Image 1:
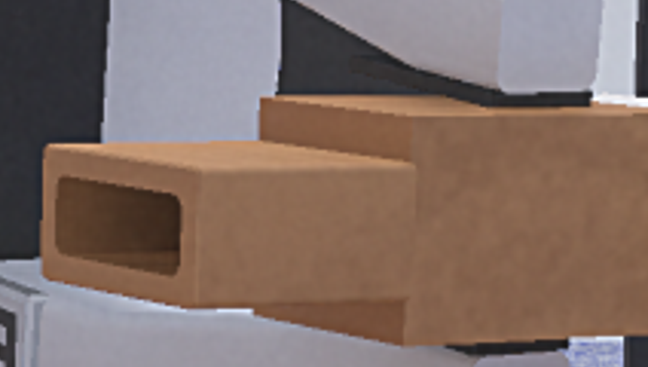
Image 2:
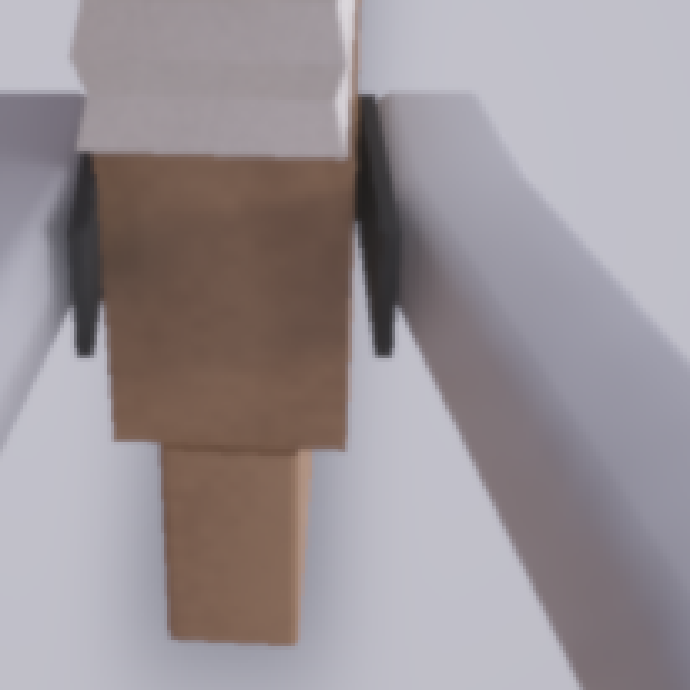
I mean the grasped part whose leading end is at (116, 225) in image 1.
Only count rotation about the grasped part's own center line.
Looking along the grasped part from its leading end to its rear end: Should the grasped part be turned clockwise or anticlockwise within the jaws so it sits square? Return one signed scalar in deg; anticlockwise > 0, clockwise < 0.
-5
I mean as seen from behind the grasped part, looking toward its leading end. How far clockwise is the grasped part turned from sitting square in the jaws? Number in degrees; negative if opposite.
5
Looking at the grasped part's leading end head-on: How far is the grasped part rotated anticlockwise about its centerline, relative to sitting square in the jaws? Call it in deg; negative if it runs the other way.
5
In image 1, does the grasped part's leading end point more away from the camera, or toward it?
Toward
